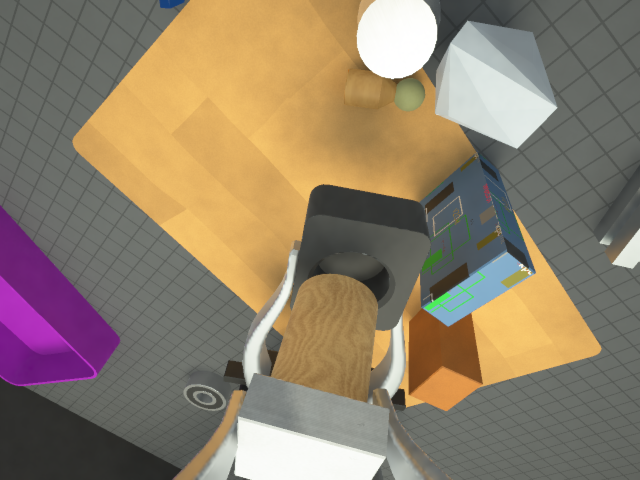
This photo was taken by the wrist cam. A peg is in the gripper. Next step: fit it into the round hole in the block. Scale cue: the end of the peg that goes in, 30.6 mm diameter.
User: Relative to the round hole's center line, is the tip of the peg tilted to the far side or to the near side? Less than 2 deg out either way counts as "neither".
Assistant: neither
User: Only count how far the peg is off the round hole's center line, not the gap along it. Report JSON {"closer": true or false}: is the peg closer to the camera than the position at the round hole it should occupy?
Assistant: {"closer": true}
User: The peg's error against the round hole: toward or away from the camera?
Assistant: Toward
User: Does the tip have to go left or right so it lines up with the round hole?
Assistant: Right
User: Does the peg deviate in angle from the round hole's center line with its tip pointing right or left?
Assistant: Right
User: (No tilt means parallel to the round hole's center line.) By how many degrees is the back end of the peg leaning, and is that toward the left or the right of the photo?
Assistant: 6°, toward the left.
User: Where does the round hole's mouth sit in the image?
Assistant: [350, 285]
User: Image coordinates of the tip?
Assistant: [336, 303]
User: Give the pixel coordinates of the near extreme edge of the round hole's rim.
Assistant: [352, 255]
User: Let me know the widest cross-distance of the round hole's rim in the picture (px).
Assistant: 78
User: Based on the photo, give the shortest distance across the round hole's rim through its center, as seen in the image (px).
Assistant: 56
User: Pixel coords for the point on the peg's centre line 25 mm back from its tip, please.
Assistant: [324, 359]
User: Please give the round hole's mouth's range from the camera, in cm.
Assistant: 17.0 cm
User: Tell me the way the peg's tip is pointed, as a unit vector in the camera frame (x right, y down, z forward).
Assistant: [0.19, -0.62, 0.76]
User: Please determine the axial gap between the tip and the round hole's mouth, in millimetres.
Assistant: 13.5
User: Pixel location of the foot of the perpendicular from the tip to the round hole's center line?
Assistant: [349, 310]
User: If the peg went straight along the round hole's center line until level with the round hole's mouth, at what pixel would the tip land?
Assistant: [338, 278]
